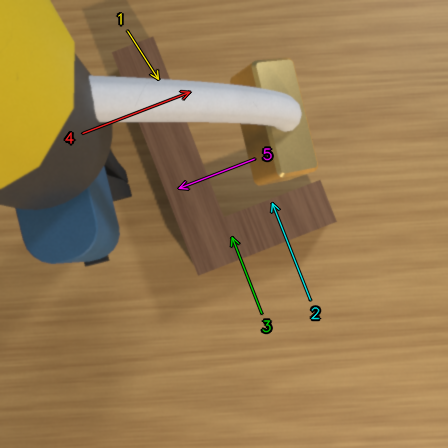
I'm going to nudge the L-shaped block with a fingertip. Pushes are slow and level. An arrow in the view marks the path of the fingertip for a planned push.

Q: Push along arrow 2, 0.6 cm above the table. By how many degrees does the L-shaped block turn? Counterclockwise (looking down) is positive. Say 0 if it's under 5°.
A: 13

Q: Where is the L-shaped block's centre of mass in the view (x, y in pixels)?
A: (207, 177)
